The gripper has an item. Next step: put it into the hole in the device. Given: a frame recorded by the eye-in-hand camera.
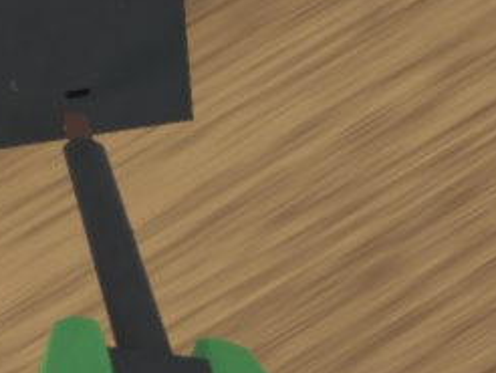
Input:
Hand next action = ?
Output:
Tilt the item's tail end 10° right and 19° toward the top of the picture, pivoting on its tip. Roll it 12° counterclockwise, as seen from its tail end. Shift the item 1.7 mm right and 2.5 mm toward the top of the picture. Then guide it straight in.

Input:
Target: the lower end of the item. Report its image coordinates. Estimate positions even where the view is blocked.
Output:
[73, 114]

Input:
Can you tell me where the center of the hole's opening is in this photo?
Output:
[78, 93]

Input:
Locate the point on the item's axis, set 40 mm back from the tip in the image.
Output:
[134, 317]

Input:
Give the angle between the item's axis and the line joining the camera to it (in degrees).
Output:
36°

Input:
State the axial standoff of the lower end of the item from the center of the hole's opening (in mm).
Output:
2.6 mm

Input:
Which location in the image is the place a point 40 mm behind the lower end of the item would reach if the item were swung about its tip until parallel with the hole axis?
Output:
[210, 213]

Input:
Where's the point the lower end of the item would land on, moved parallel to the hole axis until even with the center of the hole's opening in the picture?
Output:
[66, 110]

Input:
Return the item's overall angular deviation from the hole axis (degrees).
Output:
22°
